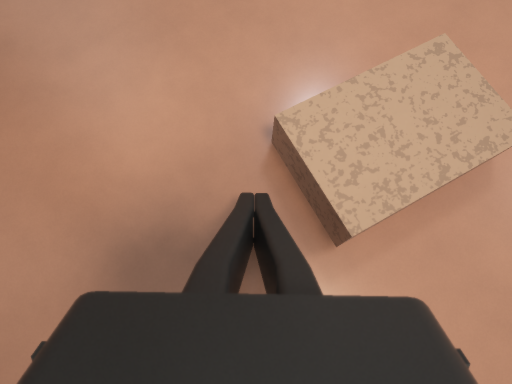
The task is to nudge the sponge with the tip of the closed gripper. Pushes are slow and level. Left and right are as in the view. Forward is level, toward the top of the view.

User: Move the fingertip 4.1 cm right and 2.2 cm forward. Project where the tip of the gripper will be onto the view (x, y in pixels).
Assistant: [329, 174]

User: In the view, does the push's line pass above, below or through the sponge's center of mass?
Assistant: Through it

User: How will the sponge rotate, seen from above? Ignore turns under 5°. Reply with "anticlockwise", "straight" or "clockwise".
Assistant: straight

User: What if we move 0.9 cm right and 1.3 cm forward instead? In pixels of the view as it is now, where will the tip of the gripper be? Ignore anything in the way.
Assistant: [270, 189]
